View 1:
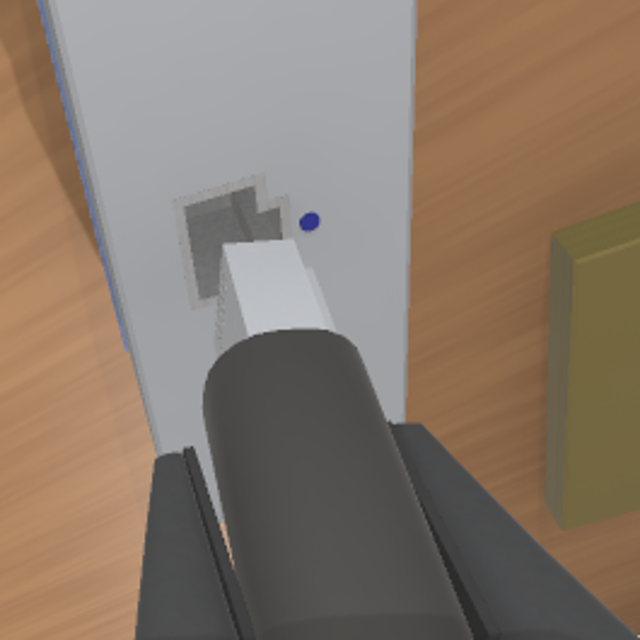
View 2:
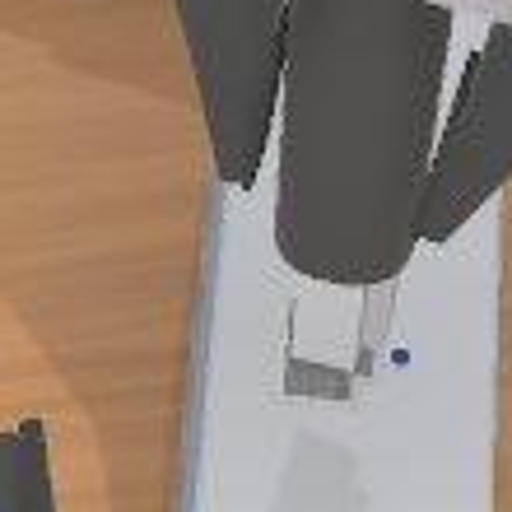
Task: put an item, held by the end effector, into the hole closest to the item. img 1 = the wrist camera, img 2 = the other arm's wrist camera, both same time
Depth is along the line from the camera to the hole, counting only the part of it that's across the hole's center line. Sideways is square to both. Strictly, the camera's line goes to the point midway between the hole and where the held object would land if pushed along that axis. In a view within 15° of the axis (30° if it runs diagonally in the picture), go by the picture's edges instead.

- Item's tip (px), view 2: (336, 321)
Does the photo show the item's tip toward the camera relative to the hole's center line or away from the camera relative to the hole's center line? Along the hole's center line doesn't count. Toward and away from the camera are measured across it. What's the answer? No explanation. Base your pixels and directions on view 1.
Away
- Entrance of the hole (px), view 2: (320, 349)
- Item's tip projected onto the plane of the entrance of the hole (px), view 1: (233, 249)
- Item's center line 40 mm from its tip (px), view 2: (366, 56)
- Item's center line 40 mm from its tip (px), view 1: (345, 611)
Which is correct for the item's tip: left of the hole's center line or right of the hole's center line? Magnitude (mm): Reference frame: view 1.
Right, 1 mm
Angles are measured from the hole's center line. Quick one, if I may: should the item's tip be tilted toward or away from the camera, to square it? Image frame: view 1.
Toward
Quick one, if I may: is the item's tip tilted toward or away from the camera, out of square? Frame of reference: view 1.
Away
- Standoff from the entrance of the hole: 7 mm
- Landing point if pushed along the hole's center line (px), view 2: (326, 356)
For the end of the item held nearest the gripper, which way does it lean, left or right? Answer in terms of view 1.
left
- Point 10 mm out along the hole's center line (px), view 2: (333, 299)
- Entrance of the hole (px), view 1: (225, 245)
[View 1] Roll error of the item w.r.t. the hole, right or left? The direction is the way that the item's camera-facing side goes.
Right
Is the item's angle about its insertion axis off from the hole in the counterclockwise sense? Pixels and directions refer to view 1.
No.
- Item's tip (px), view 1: (251, 291)
